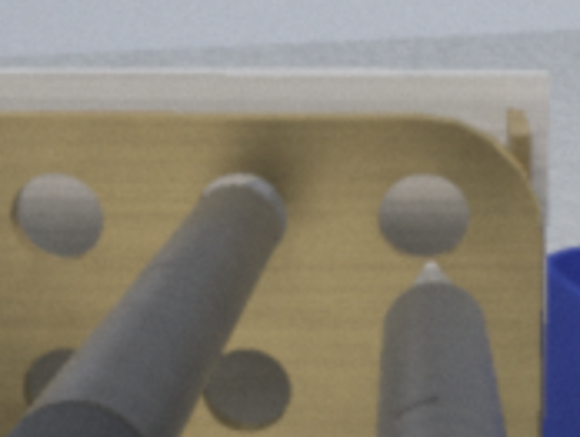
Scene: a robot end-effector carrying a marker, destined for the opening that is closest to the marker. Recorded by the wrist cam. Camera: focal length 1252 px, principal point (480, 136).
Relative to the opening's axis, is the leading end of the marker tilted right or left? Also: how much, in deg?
Left, 2°
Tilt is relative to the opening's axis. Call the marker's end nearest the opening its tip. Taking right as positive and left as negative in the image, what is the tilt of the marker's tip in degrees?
-2°
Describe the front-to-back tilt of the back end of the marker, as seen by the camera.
Leaning toward the camera
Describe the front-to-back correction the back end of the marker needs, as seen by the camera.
Leaning away from the camera
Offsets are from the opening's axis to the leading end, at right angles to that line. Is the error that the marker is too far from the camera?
Yes
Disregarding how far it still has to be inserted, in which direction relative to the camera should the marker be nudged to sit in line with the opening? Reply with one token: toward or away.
toward
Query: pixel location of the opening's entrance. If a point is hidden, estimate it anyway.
(424, 219)
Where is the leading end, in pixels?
(431, 265)
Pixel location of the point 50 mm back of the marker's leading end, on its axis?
(438, 395)
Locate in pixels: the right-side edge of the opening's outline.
(469, 223)
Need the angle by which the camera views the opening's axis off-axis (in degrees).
15°
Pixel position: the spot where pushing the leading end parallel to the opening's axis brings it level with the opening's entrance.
(431, 259)
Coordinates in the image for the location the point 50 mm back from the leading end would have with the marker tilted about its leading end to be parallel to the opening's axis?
(420, 406)
